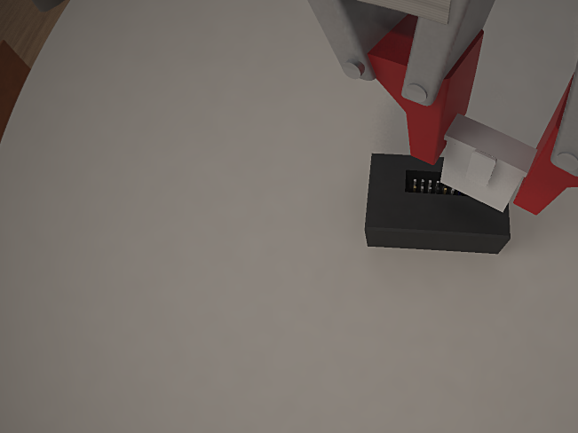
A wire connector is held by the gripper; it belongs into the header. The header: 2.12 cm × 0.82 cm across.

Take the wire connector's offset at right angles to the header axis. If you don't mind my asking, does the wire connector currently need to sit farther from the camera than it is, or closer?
farther
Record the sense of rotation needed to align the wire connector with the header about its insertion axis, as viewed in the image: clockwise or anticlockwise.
anticlockwise
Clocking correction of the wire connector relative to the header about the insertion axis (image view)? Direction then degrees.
CCW 25 deg
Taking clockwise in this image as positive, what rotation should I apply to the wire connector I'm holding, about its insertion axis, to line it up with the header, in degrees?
-25°
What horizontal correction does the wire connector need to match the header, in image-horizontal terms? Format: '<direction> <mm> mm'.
left 11.6 mm
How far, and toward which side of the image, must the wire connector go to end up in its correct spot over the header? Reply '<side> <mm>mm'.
left 11.6mm
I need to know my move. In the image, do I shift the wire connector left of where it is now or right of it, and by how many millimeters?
Left of it, 11.6 mm
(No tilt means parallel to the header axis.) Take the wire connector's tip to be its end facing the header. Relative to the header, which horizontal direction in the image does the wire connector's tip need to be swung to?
Left
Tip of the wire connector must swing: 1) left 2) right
1
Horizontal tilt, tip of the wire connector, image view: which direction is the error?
Right
